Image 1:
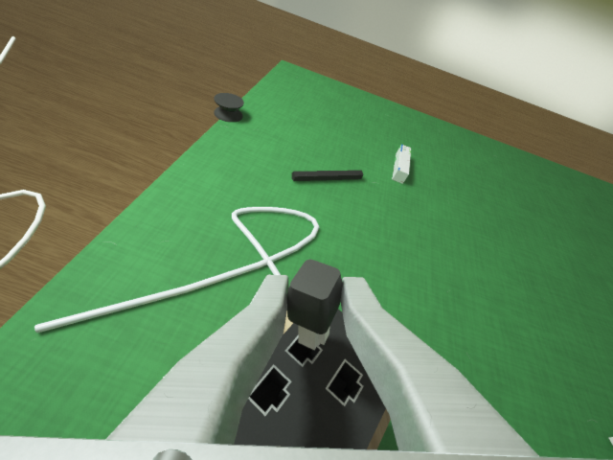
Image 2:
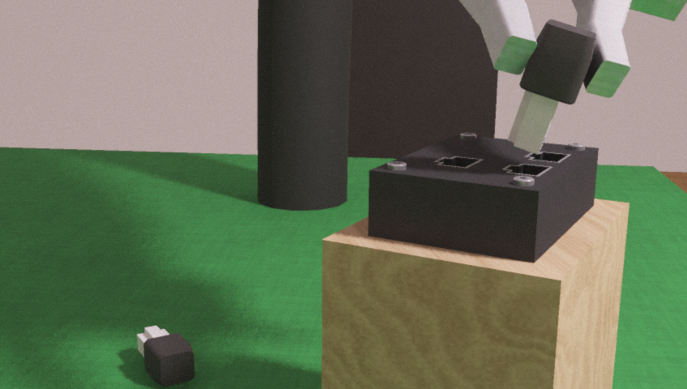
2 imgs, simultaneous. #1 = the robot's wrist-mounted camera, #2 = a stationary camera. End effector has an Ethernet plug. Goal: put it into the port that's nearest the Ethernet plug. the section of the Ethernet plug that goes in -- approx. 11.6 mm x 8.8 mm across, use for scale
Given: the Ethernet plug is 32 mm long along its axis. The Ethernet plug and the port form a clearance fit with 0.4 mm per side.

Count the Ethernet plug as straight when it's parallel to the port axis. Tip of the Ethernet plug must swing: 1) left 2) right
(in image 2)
2
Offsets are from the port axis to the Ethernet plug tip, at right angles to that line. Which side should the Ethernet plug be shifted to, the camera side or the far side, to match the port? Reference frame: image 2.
The far side, 2.6 mm.
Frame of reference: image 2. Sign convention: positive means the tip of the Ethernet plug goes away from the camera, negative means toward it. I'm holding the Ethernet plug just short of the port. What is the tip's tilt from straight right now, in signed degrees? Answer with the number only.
4
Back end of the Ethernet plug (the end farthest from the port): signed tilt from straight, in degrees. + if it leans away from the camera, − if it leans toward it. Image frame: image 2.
-4°
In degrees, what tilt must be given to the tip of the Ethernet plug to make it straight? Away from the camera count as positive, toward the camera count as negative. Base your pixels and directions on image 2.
-4°
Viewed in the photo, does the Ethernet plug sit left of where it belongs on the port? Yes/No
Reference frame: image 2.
Yes
